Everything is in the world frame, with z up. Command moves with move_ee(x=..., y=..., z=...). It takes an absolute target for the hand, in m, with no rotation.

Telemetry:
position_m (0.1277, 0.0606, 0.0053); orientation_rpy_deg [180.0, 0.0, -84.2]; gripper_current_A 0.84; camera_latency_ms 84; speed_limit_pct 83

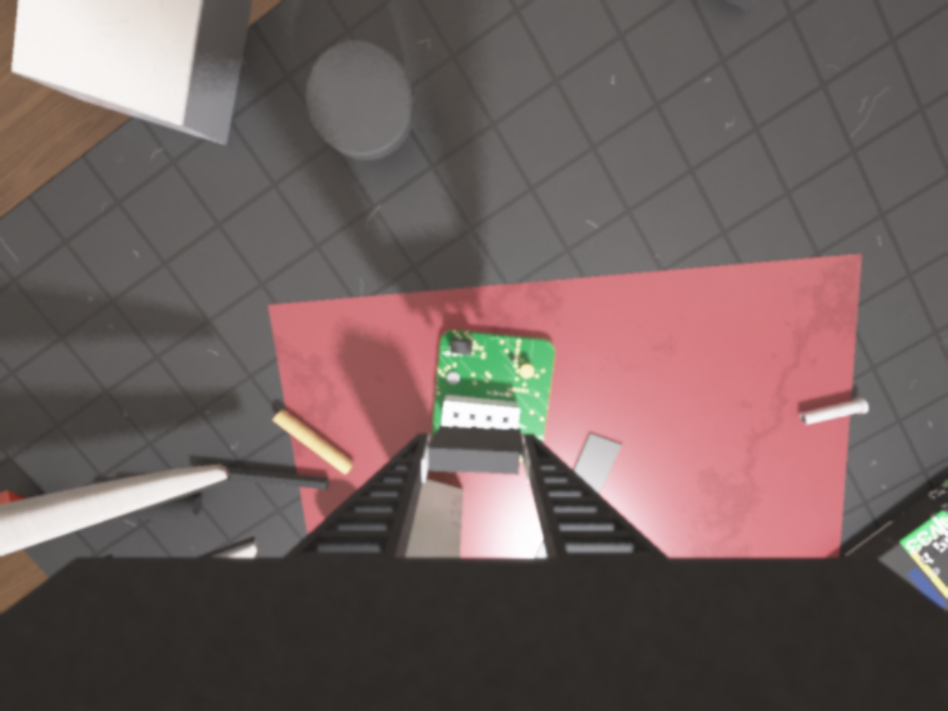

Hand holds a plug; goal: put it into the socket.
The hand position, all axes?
(0.1277, 0.0606, 0.0053)

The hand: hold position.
move_ee(x=0.1277, y=0.0606, z=0.0053)
